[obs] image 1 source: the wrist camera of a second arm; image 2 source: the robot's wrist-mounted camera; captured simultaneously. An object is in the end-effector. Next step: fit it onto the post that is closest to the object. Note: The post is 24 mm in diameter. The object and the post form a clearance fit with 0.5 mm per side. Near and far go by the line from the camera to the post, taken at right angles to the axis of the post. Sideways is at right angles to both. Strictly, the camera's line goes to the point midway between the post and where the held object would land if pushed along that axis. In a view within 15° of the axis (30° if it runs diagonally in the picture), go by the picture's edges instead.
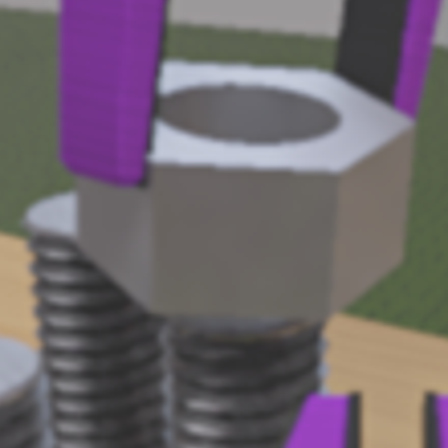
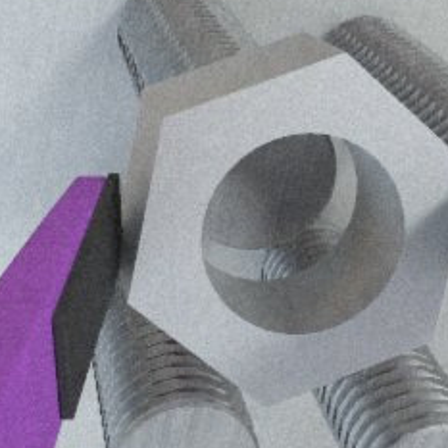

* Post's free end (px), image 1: (243, 299)
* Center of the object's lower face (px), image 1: (241, 255)
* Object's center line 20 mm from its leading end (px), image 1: (247, 115)
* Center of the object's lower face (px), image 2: (268, 192)
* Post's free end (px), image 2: (258, 176)
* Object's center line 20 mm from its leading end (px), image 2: (304, 235)
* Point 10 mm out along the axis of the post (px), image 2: (274, 202)
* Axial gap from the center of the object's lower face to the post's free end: 6.3 mm
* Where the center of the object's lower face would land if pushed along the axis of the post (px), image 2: (258, 176)
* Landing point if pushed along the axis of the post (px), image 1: (243, 299)
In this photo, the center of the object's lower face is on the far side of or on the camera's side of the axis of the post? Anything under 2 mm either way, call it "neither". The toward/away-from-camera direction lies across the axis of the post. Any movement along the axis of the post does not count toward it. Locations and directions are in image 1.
neither
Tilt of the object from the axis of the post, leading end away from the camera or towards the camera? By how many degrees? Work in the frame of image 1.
Away, 5°
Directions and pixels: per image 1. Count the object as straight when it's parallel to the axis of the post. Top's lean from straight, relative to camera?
5° toward the camera.
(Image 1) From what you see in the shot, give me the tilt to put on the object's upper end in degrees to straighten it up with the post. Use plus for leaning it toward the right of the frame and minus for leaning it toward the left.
-4°
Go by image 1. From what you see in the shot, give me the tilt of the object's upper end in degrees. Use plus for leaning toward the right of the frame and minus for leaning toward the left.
4°
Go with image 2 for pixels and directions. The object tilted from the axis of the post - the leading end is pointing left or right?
Left
